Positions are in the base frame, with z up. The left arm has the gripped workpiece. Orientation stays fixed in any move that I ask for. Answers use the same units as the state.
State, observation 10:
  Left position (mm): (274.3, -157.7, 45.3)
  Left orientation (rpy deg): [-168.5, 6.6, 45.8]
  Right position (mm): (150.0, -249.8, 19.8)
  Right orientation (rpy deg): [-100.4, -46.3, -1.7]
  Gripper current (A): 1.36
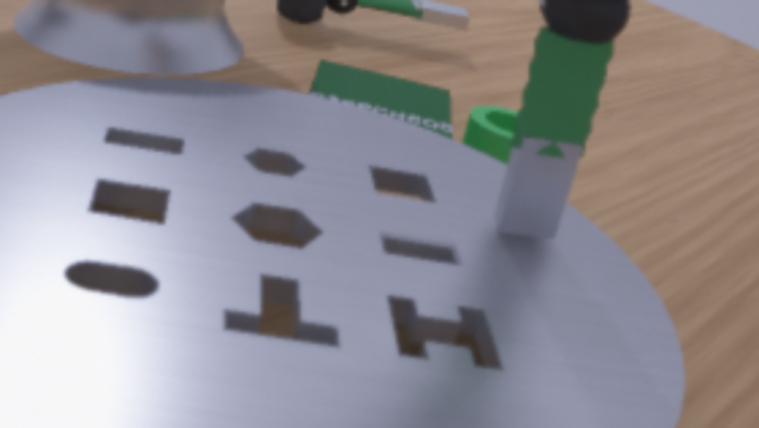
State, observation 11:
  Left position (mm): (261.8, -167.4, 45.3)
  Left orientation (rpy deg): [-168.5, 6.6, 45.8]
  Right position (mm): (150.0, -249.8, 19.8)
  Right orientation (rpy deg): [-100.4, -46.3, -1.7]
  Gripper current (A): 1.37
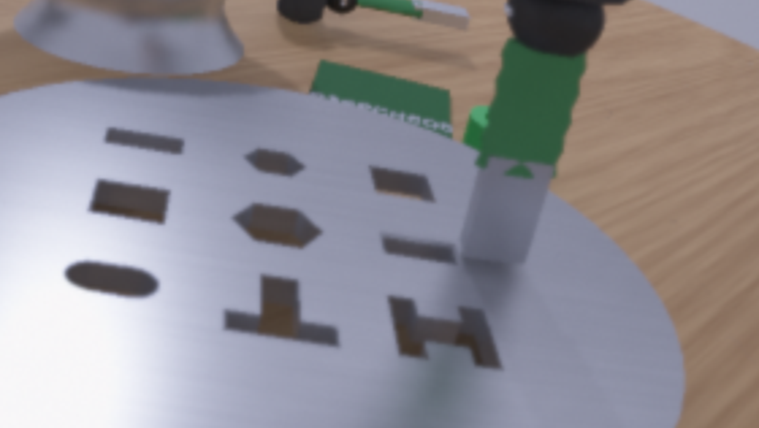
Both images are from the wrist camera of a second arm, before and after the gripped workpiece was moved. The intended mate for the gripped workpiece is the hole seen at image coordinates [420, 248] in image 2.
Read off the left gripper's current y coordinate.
-167.4 mm
